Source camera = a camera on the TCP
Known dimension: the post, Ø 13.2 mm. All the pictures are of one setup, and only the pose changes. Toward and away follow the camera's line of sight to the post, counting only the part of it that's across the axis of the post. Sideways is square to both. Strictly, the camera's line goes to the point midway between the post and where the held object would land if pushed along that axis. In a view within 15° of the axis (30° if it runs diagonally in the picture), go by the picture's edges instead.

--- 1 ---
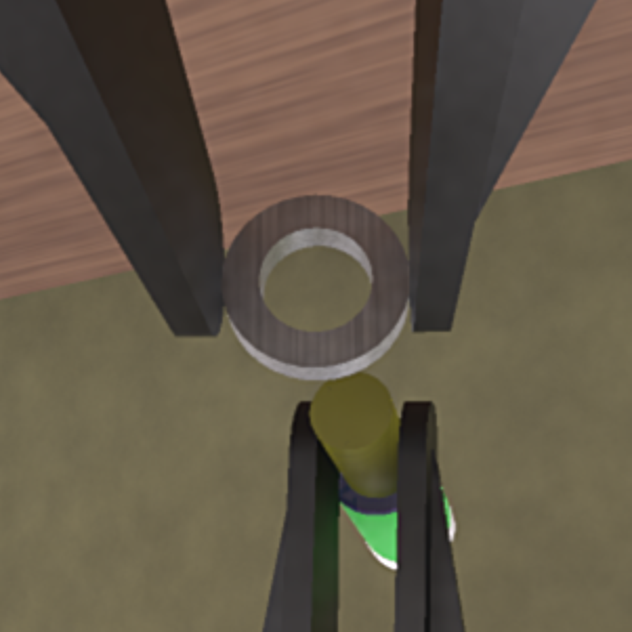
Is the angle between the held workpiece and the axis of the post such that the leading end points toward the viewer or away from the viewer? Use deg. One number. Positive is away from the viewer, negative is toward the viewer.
+6.7

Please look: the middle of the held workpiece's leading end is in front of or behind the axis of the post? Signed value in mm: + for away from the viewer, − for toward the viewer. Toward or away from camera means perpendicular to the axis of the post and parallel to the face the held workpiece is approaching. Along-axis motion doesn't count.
+4.1

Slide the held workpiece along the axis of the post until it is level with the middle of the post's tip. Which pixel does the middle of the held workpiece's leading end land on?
[357, 380]

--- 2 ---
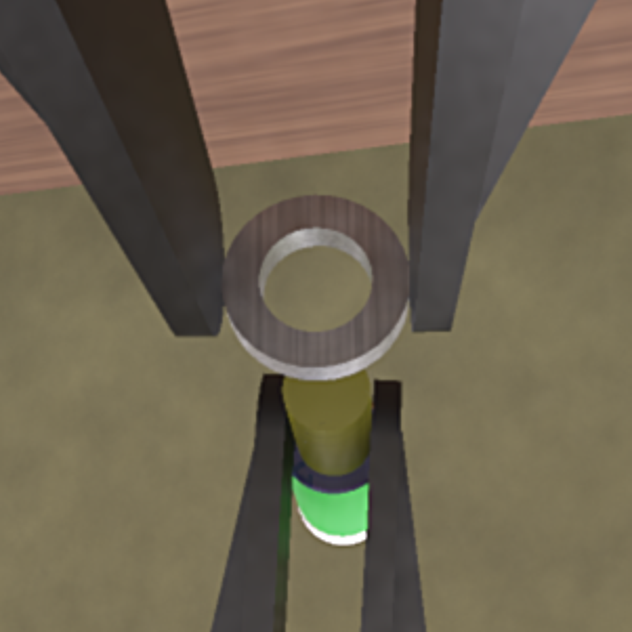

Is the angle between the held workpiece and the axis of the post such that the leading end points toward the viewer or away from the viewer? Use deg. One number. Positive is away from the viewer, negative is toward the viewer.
0.0

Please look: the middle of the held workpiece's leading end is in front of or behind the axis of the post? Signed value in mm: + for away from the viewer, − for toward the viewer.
+5.6

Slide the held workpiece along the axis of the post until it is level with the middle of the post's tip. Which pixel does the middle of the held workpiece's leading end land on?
[326, 353]
